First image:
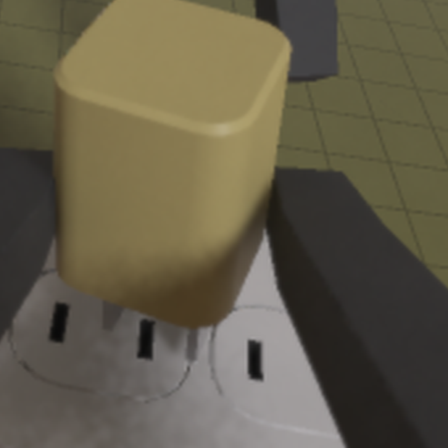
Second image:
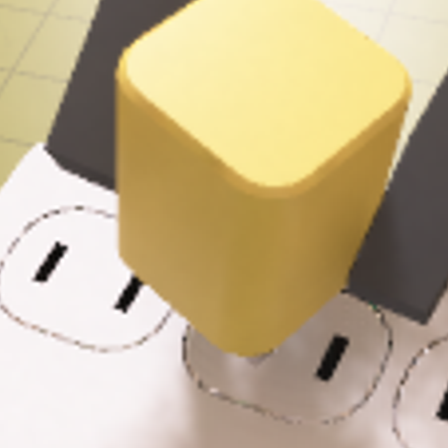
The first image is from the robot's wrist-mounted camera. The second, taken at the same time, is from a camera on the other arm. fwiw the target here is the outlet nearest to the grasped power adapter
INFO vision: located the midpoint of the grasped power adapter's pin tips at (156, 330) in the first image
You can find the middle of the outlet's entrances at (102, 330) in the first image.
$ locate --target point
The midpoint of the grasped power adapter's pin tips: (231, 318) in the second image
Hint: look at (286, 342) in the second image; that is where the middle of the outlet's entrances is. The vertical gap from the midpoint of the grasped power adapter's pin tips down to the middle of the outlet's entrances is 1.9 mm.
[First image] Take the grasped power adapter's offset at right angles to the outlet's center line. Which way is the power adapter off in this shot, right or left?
It's off to the right.
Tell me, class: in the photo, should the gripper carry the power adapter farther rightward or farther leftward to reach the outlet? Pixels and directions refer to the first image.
It should carry it farther leftward.
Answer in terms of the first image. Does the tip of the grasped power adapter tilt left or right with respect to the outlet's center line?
Right
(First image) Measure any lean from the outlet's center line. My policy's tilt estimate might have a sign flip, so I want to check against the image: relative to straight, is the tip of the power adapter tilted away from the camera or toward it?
The tip is tilted away from the camera.
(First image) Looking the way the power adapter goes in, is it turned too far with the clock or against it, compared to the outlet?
With it
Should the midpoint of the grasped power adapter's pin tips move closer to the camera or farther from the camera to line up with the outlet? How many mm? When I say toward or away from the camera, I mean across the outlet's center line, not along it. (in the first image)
1.5 mm closer
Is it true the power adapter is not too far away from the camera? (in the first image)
No
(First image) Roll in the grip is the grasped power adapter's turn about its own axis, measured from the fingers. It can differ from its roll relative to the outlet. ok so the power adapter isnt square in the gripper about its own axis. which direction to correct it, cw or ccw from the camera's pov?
ccw
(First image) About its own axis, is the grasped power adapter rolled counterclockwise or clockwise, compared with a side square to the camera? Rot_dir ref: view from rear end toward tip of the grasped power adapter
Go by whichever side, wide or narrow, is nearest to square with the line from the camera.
Clockwise
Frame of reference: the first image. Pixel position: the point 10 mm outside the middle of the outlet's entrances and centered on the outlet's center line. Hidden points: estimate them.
(117, 282)
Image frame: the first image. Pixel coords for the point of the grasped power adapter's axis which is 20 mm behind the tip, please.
(163, 228)
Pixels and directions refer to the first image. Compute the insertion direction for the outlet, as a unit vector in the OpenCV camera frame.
[-0.24, 0.84, 0.50]
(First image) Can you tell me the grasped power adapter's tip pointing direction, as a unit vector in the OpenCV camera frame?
[-0.06, 0.86, 0.51]
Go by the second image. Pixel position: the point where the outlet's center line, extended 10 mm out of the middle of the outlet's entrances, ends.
(281, 298)
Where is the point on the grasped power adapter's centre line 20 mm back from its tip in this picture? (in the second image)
(243, 232)
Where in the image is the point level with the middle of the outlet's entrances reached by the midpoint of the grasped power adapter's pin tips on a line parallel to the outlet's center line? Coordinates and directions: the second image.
(233, 326)
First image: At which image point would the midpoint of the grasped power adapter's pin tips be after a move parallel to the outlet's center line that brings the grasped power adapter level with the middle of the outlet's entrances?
(153, 338)
